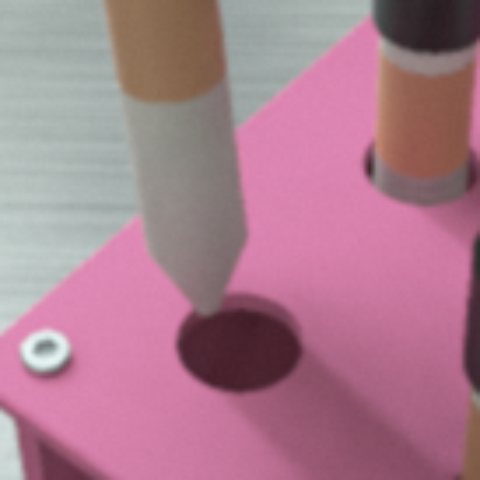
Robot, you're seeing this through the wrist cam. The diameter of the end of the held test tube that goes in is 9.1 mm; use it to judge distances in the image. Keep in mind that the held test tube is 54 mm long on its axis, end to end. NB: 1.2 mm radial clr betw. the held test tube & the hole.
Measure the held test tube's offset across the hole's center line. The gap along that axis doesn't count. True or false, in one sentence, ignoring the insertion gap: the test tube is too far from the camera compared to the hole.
True, it is too far from the camera.
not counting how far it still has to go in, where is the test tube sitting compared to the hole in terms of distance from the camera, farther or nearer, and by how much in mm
farther, 3.1 mm
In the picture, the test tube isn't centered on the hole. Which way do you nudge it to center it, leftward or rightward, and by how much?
Rightward, 2.8 mm
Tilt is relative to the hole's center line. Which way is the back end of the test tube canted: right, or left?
It's canted left.
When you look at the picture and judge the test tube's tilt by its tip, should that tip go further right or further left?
The tip should go further left.
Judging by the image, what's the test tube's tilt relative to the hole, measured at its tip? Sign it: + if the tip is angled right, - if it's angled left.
4°
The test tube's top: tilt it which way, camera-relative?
Toward the camera.
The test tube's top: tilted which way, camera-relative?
Away from the camera.
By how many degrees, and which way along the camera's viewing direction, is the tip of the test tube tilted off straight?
6° toward the camera
